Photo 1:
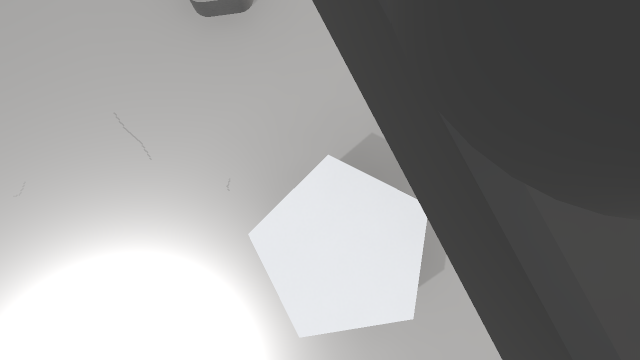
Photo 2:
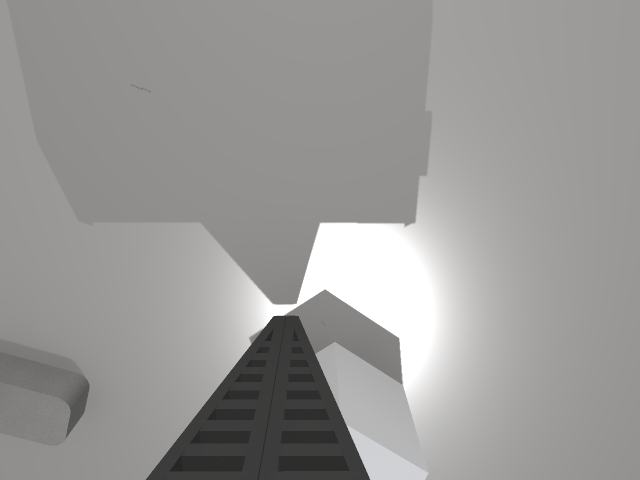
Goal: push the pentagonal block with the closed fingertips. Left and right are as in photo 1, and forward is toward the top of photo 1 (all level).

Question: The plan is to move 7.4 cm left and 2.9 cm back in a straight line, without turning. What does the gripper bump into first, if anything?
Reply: The pentagonal block
